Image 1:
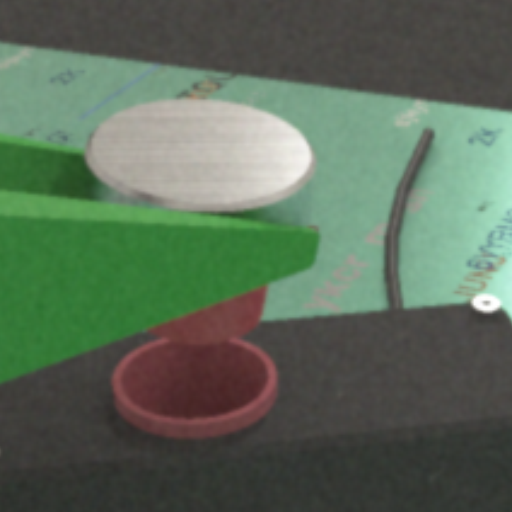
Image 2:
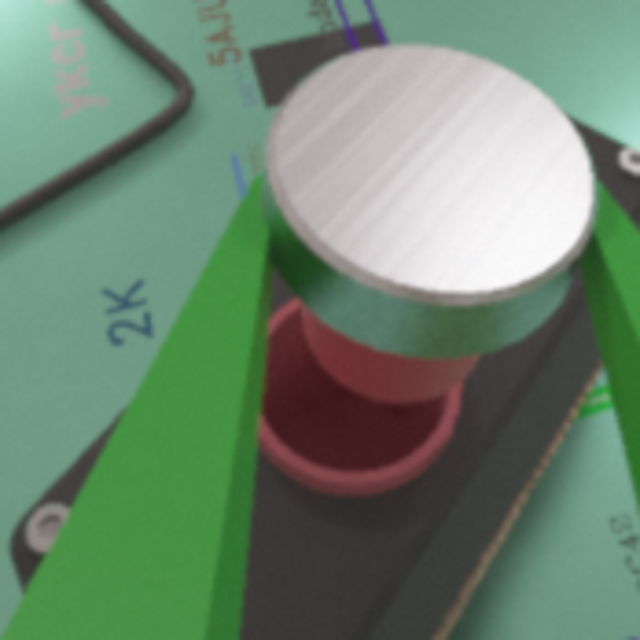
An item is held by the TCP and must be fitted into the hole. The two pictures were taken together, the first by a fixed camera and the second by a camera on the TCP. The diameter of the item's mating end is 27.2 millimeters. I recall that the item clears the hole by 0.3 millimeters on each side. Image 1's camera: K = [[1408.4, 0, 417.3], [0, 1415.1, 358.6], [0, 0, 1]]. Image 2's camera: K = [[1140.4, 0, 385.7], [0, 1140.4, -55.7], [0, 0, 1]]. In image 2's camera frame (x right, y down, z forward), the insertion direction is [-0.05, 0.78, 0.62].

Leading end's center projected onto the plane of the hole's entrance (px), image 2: [386, 394]
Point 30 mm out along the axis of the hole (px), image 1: [188, 235]

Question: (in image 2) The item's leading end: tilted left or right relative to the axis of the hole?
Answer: Left

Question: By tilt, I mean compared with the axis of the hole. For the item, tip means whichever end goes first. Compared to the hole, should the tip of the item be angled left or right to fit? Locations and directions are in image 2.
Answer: Right.
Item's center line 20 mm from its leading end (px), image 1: [200, 208]

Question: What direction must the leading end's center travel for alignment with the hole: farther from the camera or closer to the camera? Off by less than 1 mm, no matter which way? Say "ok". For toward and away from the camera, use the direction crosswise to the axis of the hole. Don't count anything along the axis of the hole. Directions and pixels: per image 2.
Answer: Farther

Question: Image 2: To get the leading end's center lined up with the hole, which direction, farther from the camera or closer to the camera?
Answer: Farther

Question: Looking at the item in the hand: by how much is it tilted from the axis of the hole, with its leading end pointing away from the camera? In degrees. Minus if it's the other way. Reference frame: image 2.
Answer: -1
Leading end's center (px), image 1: [196, 305]
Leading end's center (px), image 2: [393, 317]
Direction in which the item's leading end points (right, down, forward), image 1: [-0.12, 0.81, 0.58]
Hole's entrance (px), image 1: [195, 376]
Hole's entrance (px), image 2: [353, 376]
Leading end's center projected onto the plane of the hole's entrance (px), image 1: [201, 392]
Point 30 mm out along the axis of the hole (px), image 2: [361, 246]
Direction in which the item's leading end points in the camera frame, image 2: [-0.14, 0.78, 0.61]
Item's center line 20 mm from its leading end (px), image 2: [418, 219]

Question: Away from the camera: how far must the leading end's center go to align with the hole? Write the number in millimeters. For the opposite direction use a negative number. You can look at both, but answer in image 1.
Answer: 5

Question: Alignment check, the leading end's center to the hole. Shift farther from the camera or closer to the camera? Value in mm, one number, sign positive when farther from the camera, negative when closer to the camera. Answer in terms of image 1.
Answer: 5
